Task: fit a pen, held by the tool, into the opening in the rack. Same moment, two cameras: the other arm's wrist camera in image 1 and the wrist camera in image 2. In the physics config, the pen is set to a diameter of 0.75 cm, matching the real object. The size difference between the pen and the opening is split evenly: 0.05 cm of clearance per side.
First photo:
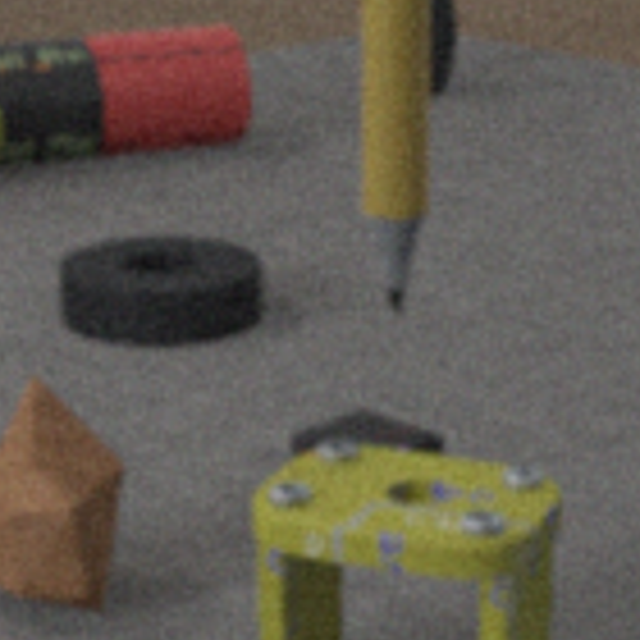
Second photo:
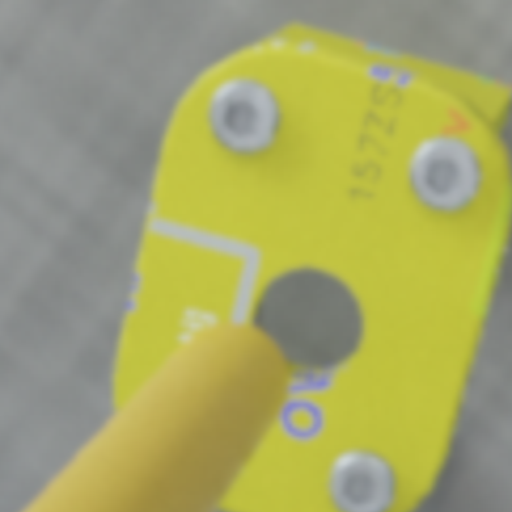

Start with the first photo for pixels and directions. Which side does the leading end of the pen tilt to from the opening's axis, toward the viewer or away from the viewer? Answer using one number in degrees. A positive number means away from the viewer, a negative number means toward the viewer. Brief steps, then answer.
If it were straight, the pen would be seen about 73° from end-on
It's seen about 73° from end-on
Its back end leans 73 - 73 = 0°
=> 0
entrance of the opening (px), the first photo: [421, 492]
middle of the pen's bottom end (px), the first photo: [395, 311]
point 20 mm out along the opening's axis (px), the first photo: [422, 332]
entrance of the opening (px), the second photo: [307, 324]
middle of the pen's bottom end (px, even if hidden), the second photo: [262, 342]
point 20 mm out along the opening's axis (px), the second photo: [264, 382]
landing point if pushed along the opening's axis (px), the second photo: [311, 282]
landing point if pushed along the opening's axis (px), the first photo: [395, 490]
